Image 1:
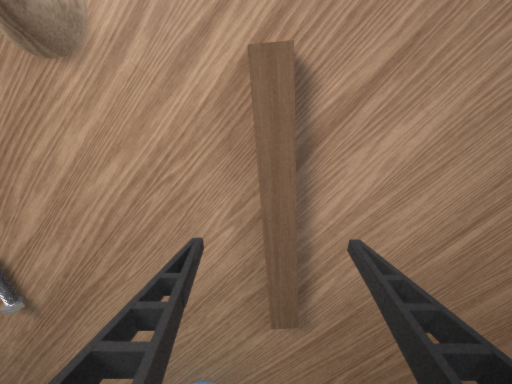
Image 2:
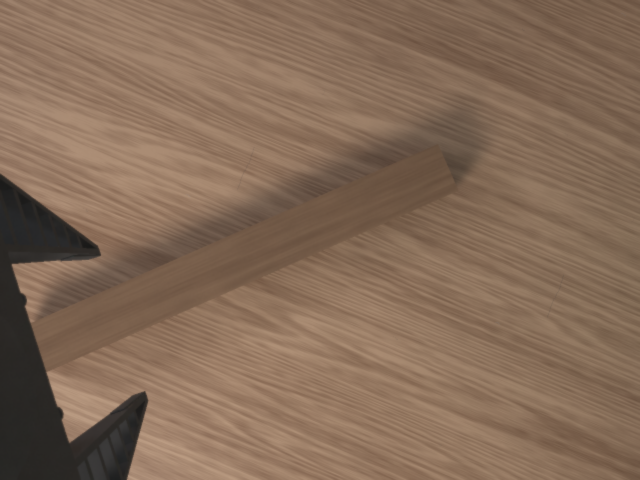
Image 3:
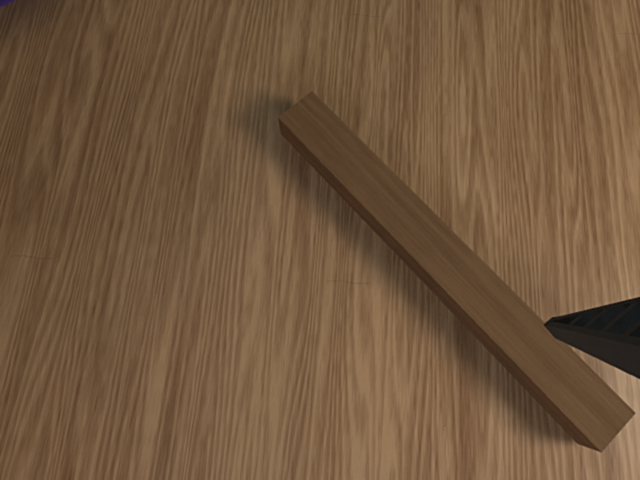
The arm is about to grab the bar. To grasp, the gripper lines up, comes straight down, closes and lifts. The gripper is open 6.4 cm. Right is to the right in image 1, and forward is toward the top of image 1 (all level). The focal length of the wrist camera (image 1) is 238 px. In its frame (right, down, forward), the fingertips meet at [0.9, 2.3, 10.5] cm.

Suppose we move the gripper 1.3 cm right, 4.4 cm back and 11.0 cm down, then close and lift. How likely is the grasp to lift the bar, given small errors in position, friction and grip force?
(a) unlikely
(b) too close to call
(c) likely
c
